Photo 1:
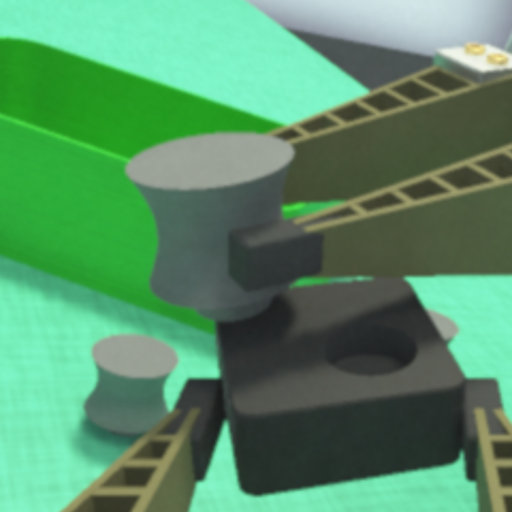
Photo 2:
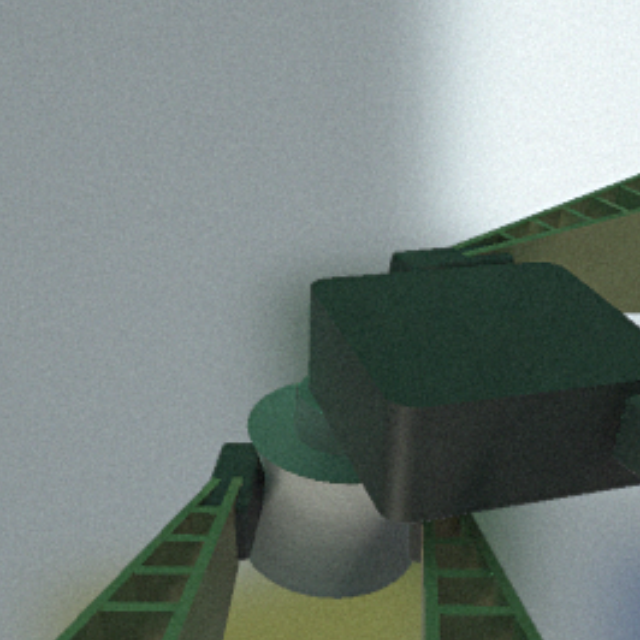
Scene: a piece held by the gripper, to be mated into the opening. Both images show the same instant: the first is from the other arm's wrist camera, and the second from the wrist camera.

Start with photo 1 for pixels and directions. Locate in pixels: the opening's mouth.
(370, 349)
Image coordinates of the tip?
(233, 302)
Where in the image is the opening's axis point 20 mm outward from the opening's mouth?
(370, 242)
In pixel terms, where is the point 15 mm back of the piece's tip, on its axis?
(221, 227)
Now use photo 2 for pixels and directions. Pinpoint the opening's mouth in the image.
(530, 442)
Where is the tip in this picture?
(345, 391)
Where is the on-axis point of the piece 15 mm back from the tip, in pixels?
(336, 474)
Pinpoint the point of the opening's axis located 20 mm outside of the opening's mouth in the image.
(514, 560)
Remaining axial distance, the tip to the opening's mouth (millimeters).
1 mm
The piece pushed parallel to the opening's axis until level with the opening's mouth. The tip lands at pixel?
(345, 387)
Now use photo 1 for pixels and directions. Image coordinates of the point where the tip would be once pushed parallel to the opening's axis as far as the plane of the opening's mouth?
(233, 305)
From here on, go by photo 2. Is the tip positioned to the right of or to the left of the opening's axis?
Left
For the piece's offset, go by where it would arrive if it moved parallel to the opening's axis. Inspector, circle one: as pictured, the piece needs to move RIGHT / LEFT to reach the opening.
Right
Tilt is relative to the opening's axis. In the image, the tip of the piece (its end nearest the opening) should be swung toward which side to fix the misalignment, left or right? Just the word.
left
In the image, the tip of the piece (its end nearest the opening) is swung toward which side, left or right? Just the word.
right
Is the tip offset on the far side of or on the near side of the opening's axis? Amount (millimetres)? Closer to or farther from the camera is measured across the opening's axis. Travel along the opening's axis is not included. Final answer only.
Far side, 11 mm
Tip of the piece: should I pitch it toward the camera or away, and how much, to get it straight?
Away, 3°
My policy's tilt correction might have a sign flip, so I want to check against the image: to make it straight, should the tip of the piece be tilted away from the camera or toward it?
The tip should be tilted away from the camera.
